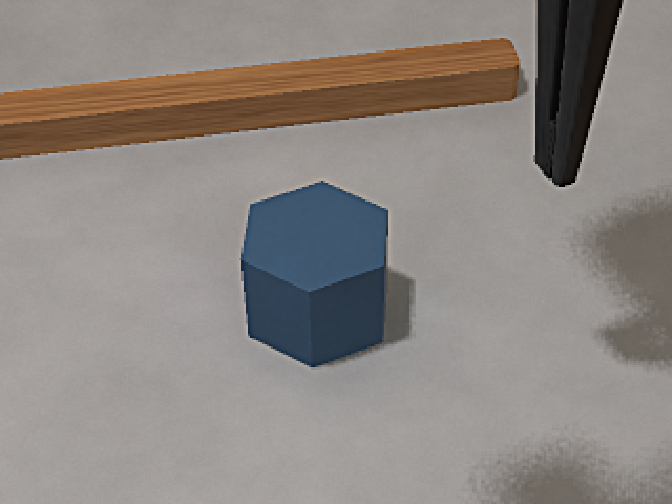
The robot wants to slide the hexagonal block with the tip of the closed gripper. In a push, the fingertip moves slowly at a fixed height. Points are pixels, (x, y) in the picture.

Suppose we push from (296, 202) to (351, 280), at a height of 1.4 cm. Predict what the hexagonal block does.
It slides, and turns clockwise by about 40° (seen from above).

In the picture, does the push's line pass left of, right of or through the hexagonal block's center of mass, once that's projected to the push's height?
Right of it

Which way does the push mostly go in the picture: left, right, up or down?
down
